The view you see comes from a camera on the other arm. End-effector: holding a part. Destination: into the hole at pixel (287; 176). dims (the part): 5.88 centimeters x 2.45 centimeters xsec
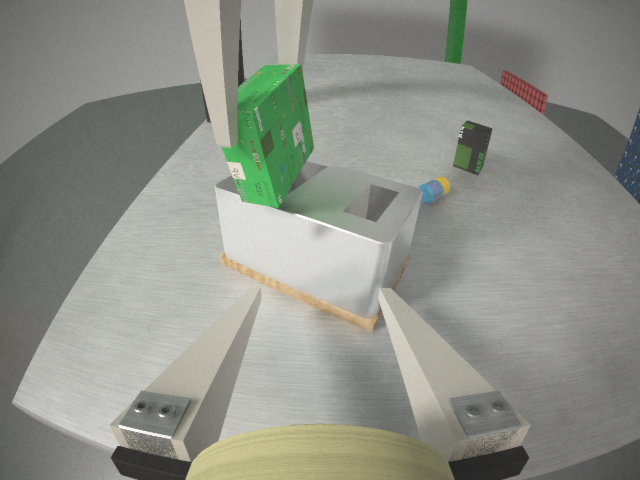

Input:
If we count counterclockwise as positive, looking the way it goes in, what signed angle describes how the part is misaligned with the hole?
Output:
9.3°

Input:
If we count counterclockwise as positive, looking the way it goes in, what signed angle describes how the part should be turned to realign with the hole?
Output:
-9.3°

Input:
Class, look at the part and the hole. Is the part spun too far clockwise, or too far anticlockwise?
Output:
anticlockwise

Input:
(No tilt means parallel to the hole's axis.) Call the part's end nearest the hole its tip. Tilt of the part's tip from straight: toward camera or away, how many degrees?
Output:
Away, 13.8°

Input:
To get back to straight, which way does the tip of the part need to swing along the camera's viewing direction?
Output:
Toward the camera

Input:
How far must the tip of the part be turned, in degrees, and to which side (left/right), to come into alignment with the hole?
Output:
9.9 degrees, left

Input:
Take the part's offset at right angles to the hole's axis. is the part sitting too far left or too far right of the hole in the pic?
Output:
too far left

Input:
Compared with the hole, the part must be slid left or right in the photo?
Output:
Right

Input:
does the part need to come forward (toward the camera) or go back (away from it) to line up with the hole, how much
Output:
back, 26.1 mm

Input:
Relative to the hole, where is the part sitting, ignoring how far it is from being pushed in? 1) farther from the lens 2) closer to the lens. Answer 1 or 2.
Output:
2
